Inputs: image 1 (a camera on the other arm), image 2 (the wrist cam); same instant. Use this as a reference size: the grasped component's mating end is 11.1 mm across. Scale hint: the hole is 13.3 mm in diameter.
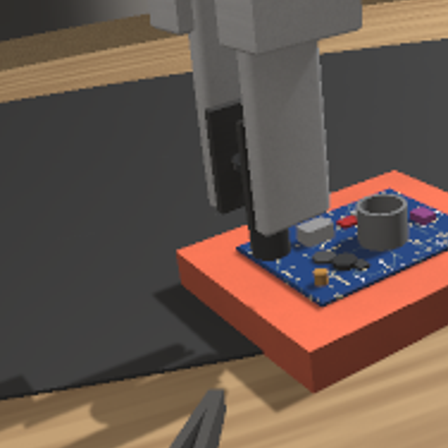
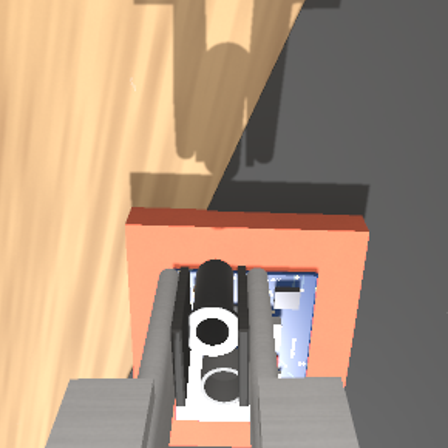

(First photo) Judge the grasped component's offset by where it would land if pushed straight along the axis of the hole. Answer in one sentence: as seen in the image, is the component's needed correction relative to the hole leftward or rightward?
Its needed correction is rightward.
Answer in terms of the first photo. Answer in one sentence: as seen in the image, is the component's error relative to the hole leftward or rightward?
Its error is leftward.
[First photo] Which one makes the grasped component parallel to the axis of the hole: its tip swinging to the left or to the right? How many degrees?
0.0°
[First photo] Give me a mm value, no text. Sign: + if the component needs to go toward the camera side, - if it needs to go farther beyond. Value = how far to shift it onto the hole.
-27
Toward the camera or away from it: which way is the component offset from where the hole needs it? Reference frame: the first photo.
Toward
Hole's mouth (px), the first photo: (381, 204)
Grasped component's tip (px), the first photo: (271, 251)
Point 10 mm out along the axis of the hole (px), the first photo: (380, 174)
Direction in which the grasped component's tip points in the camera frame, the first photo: [0.05, 0.91, 0.41]
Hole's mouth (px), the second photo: (224, 386)
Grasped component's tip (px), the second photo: (215, 275)
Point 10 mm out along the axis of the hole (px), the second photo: (223, 407)
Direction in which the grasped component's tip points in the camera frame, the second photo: [0.00, -0.48, 0.88]
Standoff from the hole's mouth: 0.001 m
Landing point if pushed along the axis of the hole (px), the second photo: (215, 273)
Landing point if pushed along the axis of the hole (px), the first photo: (271, 254)
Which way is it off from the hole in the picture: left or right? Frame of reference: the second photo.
Left
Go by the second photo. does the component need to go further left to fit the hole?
no
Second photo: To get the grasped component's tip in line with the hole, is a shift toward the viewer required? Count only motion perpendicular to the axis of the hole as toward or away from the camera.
No
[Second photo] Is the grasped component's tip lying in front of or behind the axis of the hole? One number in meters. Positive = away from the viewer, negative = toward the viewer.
-0.043
